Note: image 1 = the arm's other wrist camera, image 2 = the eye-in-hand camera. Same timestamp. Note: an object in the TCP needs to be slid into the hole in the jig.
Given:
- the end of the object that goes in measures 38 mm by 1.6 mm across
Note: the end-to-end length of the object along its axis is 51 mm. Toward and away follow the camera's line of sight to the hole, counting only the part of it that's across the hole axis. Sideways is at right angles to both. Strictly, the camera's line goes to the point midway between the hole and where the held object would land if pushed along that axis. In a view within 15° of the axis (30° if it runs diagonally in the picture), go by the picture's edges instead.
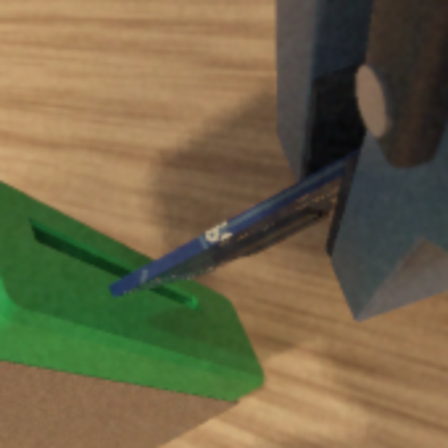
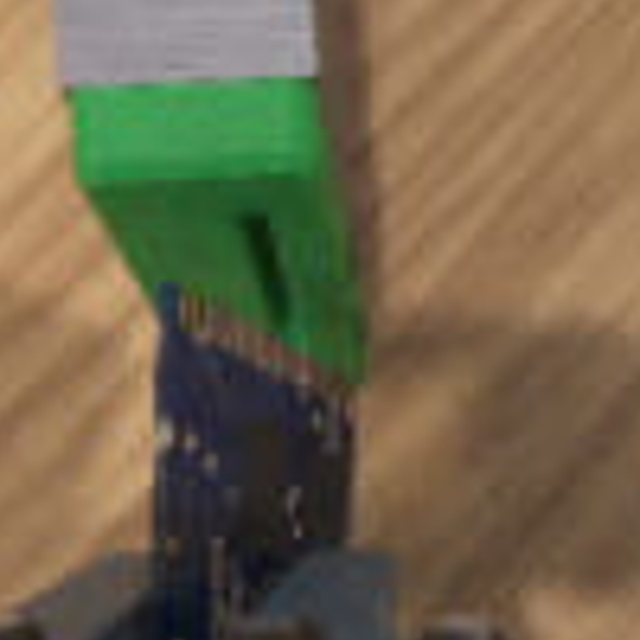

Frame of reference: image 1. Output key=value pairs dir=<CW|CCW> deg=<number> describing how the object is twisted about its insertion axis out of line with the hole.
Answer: dir=CCW deg=23
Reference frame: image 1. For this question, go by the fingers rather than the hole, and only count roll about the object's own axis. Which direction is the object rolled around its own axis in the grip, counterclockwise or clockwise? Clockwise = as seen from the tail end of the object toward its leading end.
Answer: Counterclockwise
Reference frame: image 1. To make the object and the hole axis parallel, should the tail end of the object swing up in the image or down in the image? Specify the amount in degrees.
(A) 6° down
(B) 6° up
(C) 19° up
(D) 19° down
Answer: B
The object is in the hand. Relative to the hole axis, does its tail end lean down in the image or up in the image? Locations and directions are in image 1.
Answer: Down
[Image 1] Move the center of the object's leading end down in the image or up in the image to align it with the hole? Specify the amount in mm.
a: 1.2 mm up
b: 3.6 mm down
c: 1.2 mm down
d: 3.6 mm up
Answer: d
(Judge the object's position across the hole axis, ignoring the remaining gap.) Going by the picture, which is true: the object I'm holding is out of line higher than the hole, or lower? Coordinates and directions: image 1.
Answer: lower
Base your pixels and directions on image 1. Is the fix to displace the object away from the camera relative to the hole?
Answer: No
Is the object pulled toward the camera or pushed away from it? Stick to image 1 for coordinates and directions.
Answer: pushed
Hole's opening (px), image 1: (131, 274)
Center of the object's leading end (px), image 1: (167, 279)
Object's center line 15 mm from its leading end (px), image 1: (255, 232)
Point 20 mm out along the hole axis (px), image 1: (243, 195)
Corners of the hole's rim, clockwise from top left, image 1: (32, 221), (194, 297), (199, 309), (38, 239)
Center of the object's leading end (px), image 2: (268, 337)
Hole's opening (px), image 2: (276, 292)
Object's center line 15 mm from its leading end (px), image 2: (265, 477)
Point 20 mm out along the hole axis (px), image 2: (291, 482)
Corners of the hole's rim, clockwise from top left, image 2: (236, 216), (265, 214), (307, 351), (285, 353)
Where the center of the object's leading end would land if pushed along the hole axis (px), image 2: (265, 308)
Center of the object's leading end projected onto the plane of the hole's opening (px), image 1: (151, 290)
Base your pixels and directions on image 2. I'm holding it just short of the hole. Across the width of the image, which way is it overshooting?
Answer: To the left.
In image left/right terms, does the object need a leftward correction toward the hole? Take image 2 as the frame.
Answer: No
